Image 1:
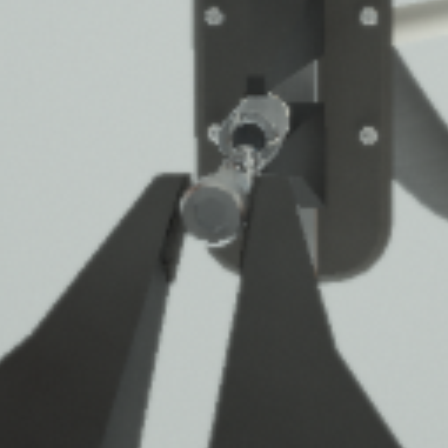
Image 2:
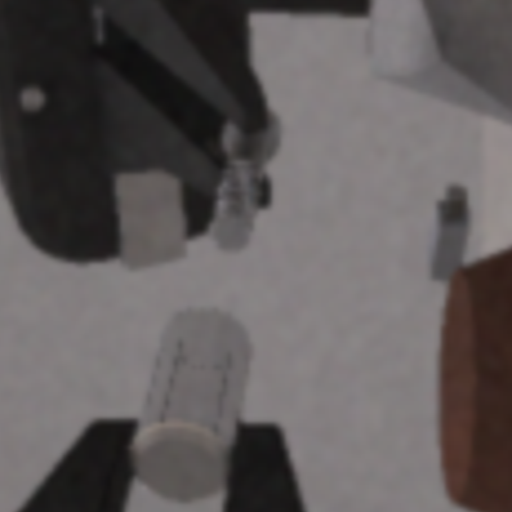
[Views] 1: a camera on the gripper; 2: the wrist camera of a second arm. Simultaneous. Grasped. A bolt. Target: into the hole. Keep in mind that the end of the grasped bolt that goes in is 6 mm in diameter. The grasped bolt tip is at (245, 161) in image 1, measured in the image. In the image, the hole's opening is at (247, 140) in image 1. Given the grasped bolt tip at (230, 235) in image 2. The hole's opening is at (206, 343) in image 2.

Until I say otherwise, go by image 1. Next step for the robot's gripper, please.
Move the bolt 2.7 mm left and 0.8 mm down in the image. Then push it straight in.
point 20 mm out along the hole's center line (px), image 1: (231, 163)
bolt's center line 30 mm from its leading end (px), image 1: (215, 208)
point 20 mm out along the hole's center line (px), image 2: (224, 258)
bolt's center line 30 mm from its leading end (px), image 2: (252, 137)
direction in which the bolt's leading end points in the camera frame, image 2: [-0.04, 0.47, -0.88]
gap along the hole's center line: 21.9 mm
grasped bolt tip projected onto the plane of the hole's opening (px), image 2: (210, 327)
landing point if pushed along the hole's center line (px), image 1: (261, 137)
